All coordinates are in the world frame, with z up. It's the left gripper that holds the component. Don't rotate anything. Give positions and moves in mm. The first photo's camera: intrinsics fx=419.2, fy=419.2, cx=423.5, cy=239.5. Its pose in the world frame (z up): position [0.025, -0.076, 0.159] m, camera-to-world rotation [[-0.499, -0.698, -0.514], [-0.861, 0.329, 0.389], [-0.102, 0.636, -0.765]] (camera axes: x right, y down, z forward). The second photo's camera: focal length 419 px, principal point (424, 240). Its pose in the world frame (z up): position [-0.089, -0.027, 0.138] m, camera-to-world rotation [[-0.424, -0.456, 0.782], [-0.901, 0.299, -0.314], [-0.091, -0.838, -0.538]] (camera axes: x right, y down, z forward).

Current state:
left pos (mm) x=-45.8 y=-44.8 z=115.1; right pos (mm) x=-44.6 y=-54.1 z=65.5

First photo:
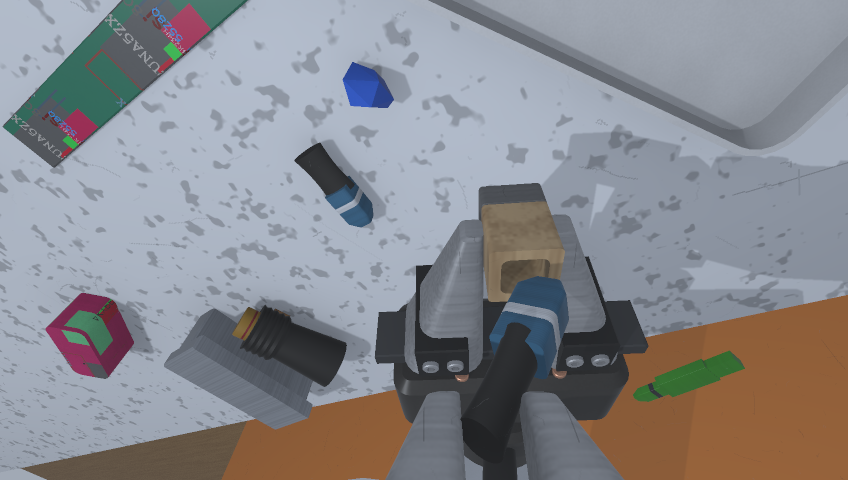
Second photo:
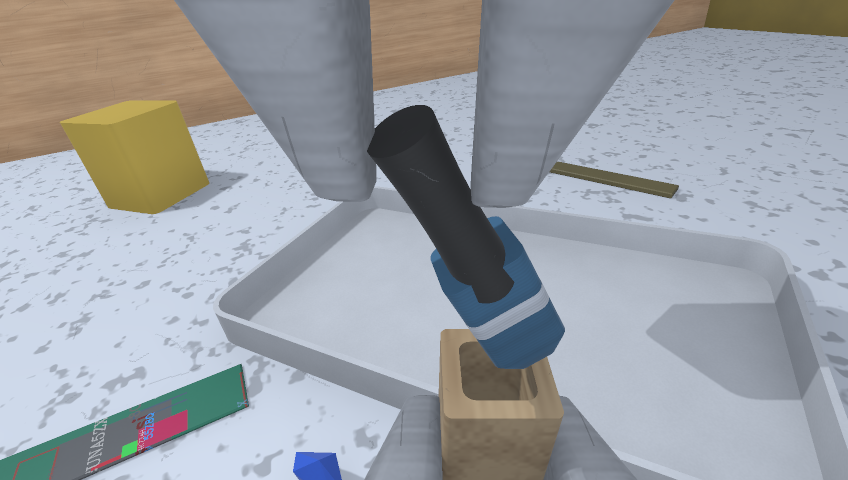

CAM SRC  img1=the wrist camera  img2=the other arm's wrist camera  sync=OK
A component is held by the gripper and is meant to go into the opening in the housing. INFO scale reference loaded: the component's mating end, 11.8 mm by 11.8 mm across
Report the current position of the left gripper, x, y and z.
x=-45.8 y=-44.8 z=115.1
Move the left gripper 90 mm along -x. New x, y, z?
x=-135.8 y=-44.8 z=115.1
